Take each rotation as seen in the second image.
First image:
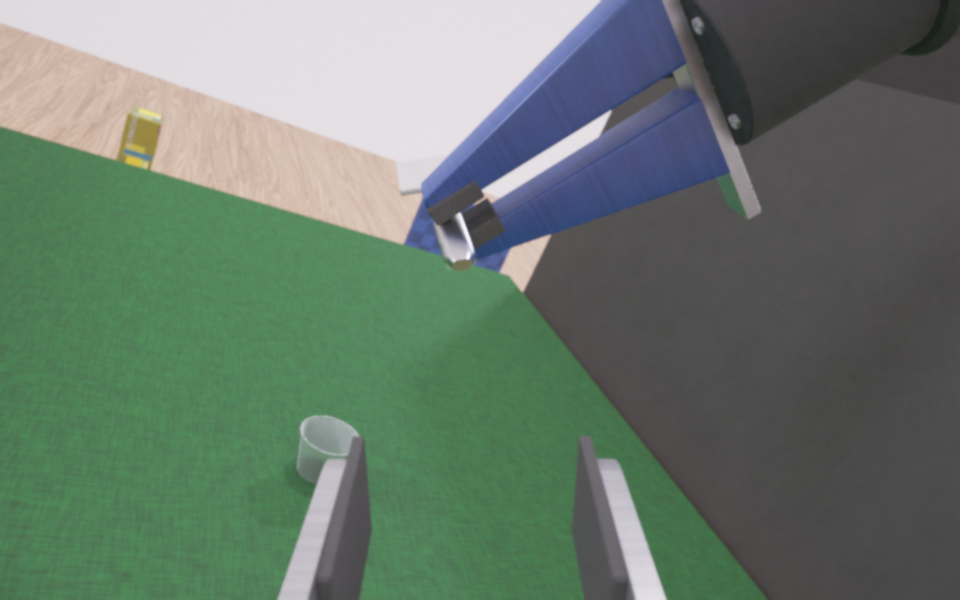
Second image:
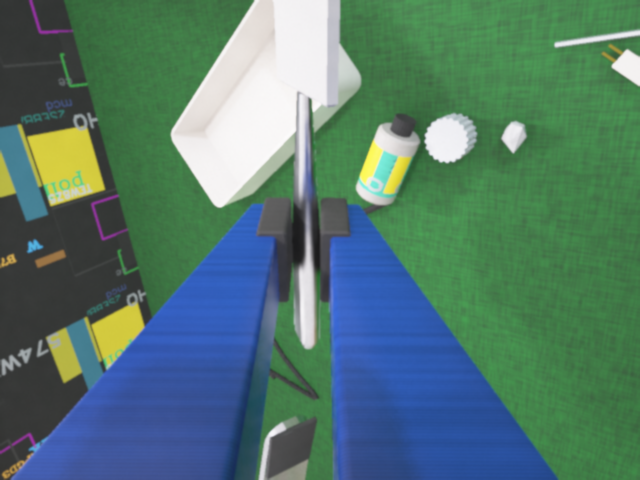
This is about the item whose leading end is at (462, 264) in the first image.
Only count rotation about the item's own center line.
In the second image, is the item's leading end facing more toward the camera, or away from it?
Away
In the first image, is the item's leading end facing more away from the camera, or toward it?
Toward
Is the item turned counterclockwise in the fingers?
Yes
